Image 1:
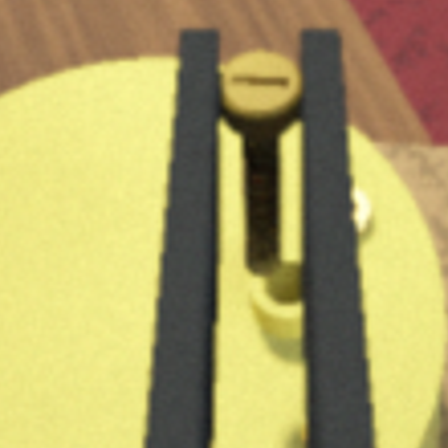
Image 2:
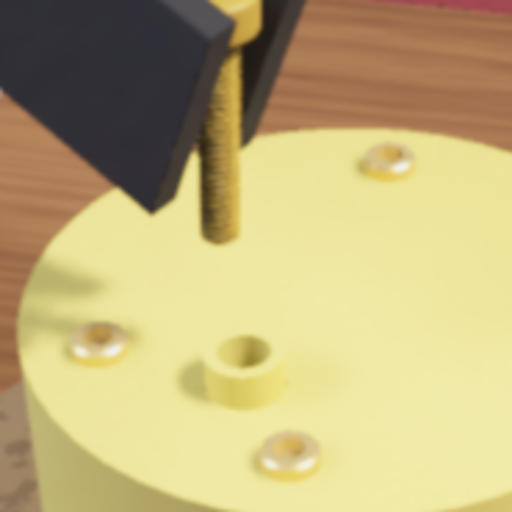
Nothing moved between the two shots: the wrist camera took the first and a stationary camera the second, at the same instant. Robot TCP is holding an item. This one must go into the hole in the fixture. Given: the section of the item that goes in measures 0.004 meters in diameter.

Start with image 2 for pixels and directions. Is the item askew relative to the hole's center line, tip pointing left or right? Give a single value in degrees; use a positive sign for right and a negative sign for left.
-2

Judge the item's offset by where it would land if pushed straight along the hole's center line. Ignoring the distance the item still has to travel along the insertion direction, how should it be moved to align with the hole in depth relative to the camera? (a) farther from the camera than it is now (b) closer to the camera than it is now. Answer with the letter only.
b

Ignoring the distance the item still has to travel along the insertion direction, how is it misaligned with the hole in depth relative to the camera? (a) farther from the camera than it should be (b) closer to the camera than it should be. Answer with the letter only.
a

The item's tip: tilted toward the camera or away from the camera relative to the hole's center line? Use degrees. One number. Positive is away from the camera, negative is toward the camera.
3

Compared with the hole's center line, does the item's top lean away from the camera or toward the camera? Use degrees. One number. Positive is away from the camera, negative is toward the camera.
-3
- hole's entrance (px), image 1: (287, 283)
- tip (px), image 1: (263, 261)
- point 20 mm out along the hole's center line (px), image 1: (284, 168)
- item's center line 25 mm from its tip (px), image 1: (260, 91)
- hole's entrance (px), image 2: (244, 351)
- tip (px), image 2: (220, 234)
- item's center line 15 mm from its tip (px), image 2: (217, 99)
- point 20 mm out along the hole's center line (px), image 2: (233, 173)
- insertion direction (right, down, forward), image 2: [0.02, 0.78, 0.62]
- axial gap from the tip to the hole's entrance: 10.5 mm
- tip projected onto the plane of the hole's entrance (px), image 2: (226, 324)
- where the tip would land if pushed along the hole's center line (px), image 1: (265, 319)
